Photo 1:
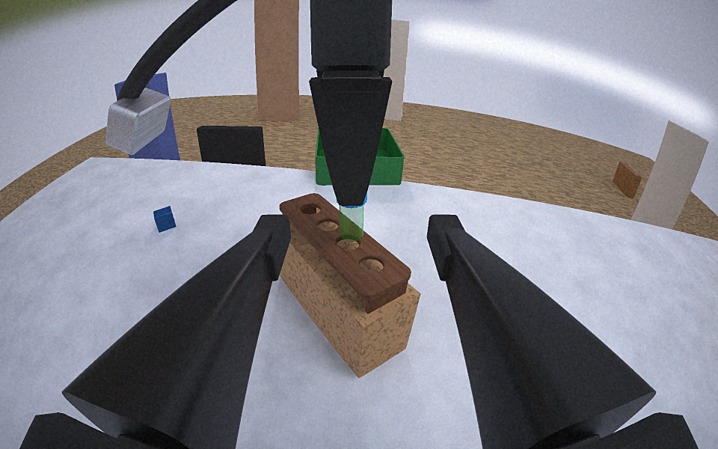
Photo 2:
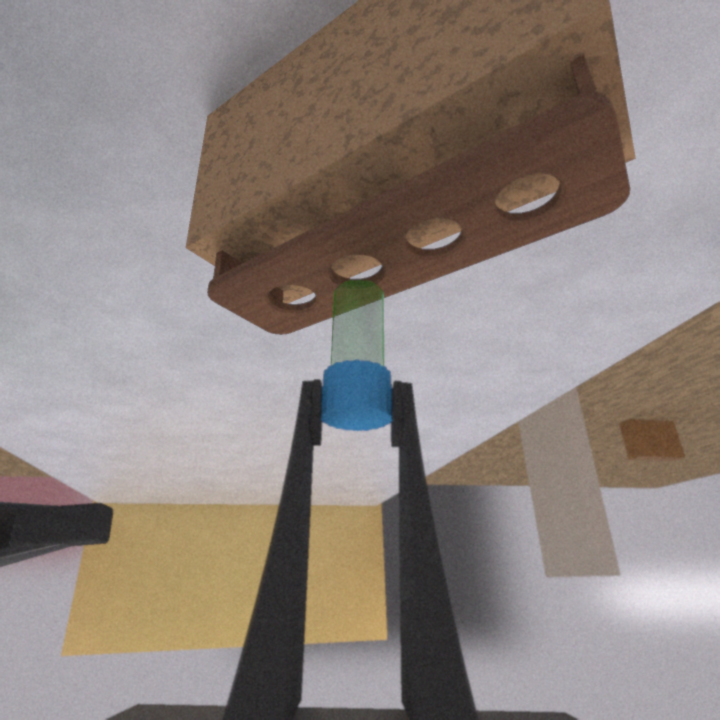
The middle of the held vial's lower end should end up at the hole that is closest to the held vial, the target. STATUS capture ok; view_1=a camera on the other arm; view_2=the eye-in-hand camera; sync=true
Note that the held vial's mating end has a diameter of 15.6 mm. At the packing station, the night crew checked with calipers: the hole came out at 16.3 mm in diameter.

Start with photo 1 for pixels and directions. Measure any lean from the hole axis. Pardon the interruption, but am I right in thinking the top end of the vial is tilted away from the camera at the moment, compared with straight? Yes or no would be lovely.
No

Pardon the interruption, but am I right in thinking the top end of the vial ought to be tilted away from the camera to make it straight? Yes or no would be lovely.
Yes

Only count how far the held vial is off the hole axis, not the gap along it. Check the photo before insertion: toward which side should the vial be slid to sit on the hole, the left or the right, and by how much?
The left, 2.6 mm
